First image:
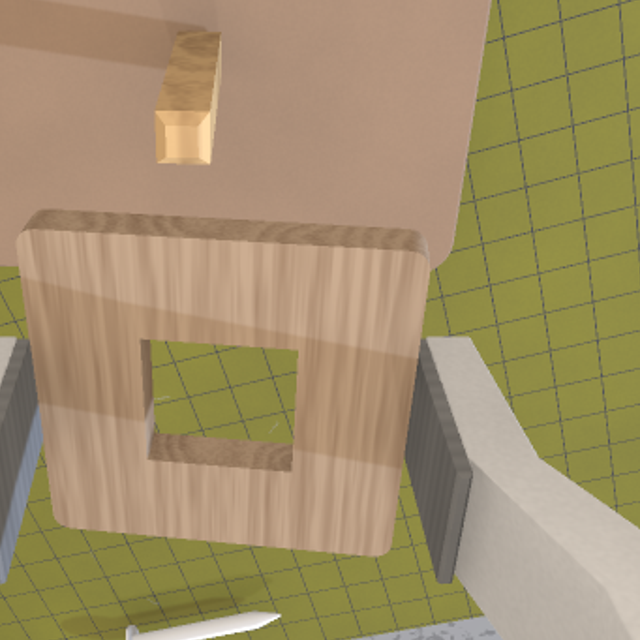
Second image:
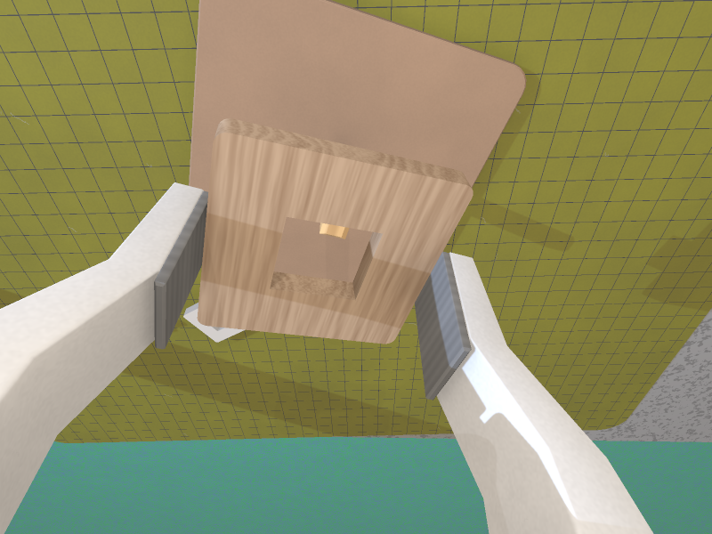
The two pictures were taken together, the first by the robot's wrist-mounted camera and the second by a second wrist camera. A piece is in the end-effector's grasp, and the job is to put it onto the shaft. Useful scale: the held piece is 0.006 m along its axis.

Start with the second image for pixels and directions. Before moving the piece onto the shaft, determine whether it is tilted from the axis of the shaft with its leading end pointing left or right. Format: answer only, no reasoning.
left
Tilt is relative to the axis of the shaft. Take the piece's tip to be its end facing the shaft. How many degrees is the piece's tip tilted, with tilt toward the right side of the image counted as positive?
-5°
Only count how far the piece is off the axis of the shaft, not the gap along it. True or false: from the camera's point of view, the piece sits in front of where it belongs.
True
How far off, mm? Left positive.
3.4 mm
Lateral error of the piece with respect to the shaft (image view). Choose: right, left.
Left
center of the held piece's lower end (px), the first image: (224, 381)
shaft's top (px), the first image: (182, 141)
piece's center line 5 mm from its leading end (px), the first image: (219, 403)
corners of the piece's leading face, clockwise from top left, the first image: (28, 206), (429, 229), (388, 528), (65, 499)
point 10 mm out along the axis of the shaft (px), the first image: (177, 165)
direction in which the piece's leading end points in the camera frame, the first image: [0.13, -0.55, 0.83]
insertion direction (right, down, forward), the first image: [0.04, -0.54, 0.84]
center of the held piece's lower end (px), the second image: (322, 244)
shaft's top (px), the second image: (335, 229)
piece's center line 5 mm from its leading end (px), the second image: (323, 259)
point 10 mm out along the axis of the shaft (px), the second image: (335, 248)
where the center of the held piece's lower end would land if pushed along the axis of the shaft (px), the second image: (327, 167)
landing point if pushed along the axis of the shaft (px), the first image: (231, 258)
